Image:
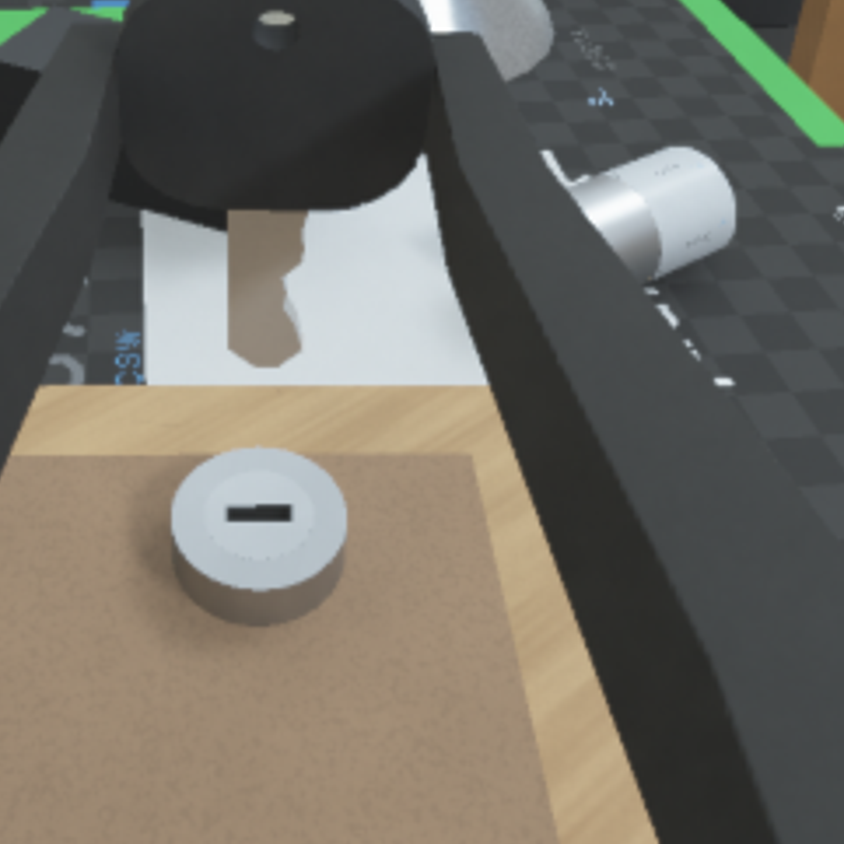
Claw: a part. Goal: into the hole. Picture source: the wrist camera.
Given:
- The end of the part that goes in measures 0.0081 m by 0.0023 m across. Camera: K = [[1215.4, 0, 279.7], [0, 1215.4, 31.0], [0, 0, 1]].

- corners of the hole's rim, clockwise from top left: x=226, y=505, x=292, y=505, x=293, y=522, x=226, y=522
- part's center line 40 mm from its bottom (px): x=274, y=73

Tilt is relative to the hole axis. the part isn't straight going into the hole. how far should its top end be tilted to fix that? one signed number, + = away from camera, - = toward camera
+12°

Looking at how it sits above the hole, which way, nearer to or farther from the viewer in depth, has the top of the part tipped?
Toward the viewer
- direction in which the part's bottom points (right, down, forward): [-0.03, 0.78, 0.62]

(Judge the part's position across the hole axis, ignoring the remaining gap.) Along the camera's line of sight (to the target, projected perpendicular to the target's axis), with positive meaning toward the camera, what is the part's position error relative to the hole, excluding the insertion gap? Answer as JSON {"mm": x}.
{"mm": 11.3}

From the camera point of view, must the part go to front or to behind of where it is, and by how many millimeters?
To behind, 11.3 mm
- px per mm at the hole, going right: 7.8
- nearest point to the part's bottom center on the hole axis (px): x=265, y=290
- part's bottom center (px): x=266, y=358
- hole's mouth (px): x=259, y=513
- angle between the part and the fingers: 77°
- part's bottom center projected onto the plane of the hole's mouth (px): x=260, y=589
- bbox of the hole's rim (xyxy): [226, 505, 293, 522]
